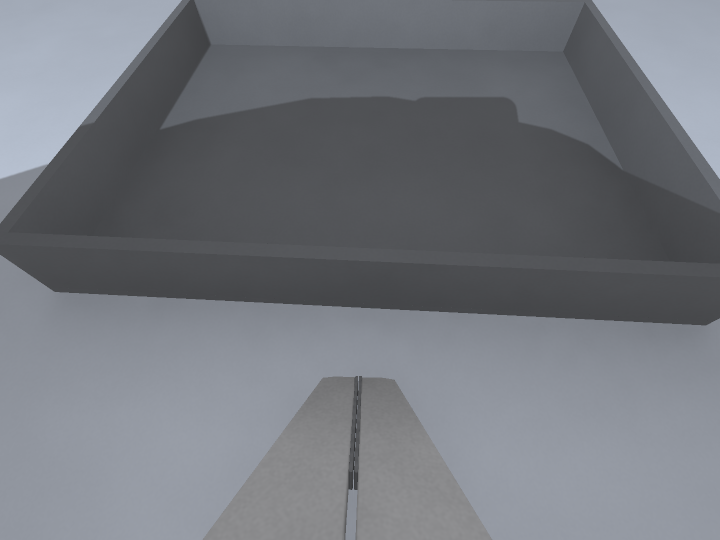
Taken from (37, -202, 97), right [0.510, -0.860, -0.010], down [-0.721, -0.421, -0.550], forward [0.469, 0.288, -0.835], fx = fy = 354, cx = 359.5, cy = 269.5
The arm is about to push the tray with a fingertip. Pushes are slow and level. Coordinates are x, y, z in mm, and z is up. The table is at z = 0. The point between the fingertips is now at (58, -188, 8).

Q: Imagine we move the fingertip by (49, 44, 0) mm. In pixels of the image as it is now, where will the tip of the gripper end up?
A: (321, 196)

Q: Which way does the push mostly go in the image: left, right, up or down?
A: up

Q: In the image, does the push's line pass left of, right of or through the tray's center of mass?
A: Left of it

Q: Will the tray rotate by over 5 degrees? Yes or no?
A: Yes
